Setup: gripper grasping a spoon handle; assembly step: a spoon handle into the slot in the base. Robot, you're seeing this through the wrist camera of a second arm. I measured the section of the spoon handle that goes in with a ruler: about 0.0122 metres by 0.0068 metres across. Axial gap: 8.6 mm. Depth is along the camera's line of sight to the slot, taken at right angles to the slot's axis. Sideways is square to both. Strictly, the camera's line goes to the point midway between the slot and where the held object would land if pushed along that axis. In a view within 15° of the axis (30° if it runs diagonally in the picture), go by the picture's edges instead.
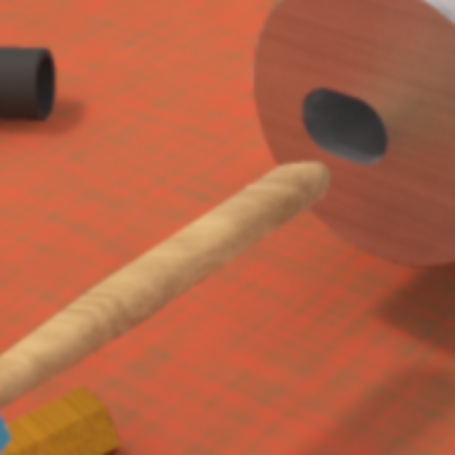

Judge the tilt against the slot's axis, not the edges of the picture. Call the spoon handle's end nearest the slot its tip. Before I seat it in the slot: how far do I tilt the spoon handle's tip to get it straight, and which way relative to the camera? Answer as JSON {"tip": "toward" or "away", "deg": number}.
{"tip": "away", "deg": 3}
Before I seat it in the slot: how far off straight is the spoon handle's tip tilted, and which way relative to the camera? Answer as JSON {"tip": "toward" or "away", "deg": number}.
{"tip": "toward", "deg": 3}
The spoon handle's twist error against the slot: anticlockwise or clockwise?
The twist error is anticlockwise.
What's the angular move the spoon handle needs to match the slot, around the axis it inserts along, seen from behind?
22 degrees clockwise
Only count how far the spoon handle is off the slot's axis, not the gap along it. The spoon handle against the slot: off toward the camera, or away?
away
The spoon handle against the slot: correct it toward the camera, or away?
toward the camera
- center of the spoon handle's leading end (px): (314, 172)
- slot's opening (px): (343, 126)
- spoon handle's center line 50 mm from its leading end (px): (113, 307)
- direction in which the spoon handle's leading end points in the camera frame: [0.67, -0.42, 0.61]
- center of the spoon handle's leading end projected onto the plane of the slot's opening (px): (342, 152)
